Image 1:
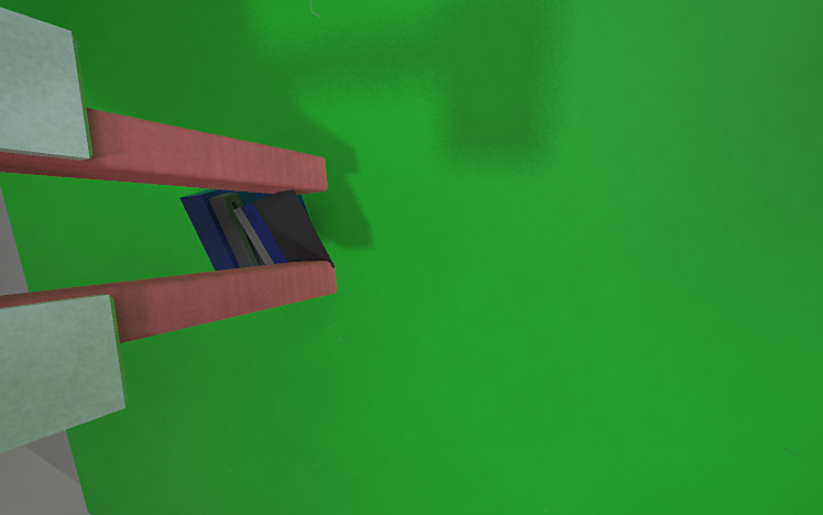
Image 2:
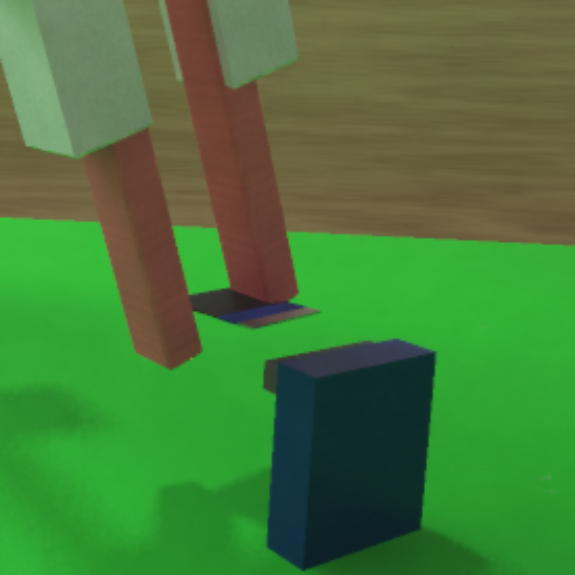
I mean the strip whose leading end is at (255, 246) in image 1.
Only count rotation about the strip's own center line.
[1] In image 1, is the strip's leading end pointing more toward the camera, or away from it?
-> Away

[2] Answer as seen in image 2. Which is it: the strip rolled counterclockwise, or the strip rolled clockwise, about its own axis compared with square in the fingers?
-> Clockwise

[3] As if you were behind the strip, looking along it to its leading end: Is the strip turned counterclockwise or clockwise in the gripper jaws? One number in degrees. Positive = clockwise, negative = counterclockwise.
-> -21
